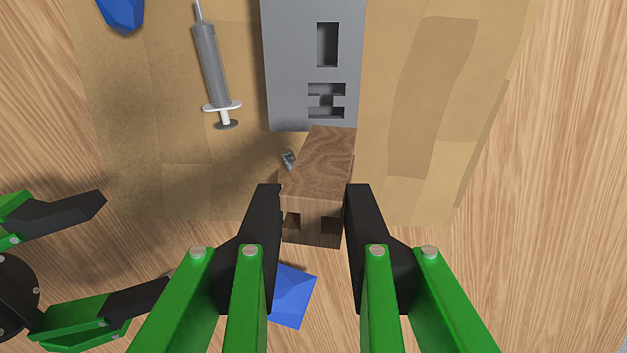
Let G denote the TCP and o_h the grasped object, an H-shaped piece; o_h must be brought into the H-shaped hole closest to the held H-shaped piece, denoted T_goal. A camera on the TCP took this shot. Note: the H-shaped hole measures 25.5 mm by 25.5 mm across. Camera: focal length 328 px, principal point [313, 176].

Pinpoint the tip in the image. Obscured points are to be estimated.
[333, 145]
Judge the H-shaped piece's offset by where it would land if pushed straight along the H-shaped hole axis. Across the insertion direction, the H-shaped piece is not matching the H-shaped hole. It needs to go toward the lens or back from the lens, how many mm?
Toward the lens, 8.9 mm.
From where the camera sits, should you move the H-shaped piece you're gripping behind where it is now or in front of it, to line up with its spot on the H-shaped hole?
In front
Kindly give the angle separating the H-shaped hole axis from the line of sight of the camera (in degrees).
19 deg
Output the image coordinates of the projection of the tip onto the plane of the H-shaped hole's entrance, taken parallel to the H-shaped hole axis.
[330, 113]
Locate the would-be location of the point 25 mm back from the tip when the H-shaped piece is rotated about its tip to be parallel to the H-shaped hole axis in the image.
[336, 167]
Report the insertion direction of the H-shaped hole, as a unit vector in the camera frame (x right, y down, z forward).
[0.00, -0.52, 0.85]
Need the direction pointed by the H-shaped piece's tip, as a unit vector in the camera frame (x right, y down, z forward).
[0.19, -0.52, 0.83]
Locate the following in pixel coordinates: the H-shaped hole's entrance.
[326, 101]
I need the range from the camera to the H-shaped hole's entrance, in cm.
23.5 cm
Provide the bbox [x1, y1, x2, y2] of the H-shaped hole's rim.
[307, 83, 345, 118]
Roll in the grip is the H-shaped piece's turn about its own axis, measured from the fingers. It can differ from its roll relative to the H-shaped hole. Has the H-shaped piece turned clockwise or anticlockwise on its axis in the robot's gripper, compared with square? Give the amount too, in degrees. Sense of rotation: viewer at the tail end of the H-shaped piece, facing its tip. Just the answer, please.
0 deg
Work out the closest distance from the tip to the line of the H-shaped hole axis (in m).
0.0091 m
